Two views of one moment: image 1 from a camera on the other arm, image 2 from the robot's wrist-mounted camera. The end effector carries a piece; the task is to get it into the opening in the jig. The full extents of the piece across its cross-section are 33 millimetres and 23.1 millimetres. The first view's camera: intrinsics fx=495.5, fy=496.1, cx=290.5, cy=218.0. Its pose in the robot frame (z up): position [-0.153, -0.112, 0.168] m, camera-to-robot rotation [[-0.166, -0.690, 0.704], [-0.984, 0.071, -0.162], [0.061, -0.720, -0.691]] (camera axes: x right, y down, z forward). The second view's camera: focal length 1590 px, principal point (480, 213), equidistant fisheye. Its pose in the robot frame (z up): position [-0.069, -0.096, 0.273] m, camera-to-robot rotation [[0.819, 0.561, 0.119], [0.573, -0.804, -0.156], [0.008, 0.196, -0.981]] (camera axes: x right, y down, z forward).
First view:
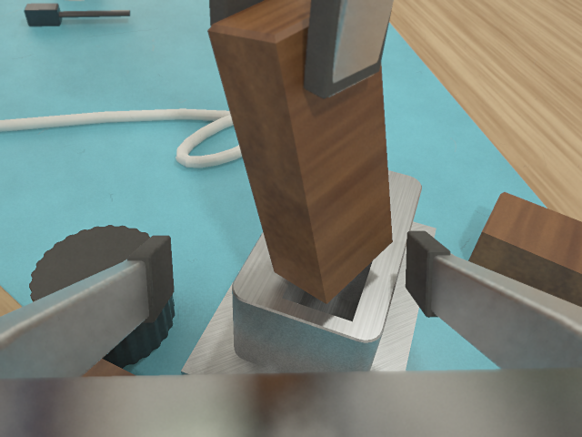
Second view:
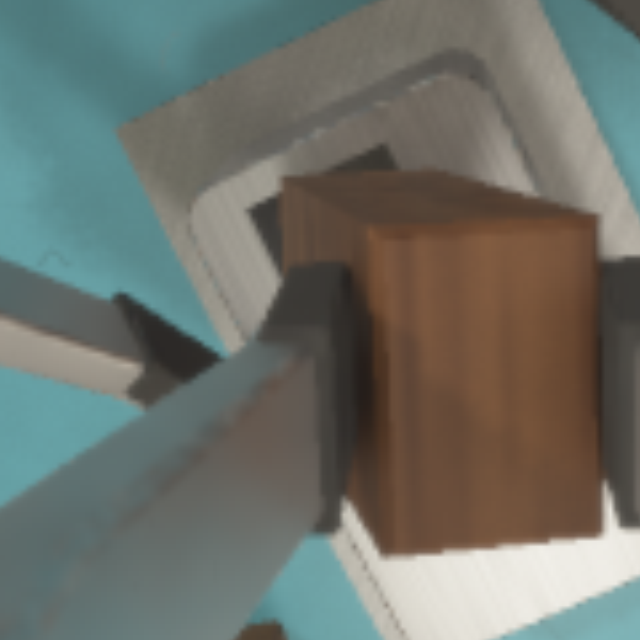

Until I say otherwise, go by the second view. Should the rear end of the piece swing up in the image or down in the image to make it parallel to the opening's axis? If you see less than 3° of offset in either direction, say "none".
down
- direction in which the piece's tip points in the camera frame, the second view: [-0.23, -0.09, 0.97]
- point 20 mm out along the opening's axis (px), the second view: (355, 307)
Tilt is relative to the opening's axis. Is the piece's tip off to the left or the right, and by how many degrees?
The left, 13°
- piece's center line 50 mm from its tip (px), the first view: (311, 125)
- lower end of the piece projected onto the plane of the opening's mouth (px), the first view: (331, 272)
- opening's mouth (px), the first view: (331, 272)
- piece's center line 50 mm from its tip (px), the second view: (429, 338)
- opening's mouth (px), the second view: (364, 274)
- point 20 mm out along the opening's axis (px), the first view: (339, 230)
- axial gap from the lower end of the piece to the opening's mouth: 6.5 mm
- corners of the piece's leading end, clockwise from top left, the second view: (286, 183), (426, 176), (433, 380), (295, 390)
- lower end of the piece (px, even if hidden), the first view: (334, 259)
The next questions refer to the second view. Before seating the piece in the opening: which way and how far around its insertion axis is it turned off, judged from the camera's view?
clockwise 24°
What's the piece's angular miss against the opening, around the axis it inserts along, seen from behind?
24 degrees clockwise
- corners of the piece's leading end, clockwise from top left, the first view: (279, 274), (340, 223), (387, 245), (326, 302)
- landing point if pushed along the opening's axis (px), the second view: (363, 273)
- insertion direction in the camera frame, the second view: [-0.01, -0.20, 0.98]
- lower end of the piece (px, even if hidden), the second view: (361, 283)
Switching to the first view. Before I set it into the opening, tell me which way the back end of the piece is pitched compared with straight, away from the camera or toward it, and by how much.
Away from the camera by 2°
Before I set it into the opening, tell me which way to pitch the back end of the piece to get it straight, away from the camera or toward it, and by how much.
Toward the camera by 2°
